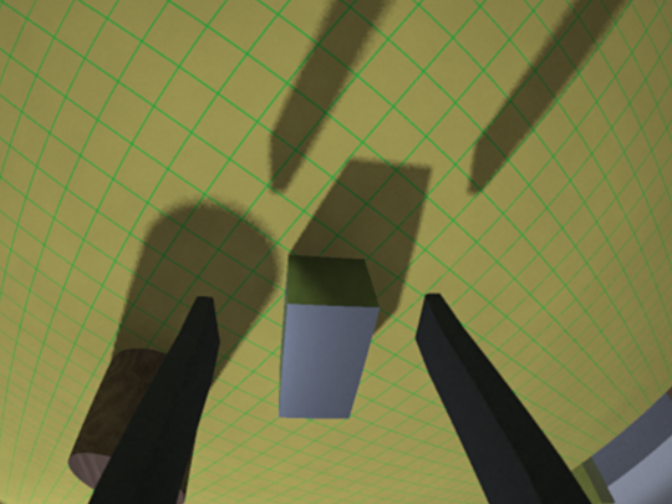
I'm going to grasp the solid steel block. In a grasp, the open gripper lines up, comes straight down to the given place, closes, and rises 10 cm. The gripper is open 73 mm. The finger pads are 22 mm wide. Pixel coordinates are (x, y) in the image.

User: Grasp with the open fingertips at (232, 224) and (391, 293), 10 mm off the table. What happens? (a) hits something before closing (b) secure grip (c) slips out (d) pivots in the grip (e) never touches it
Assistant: c
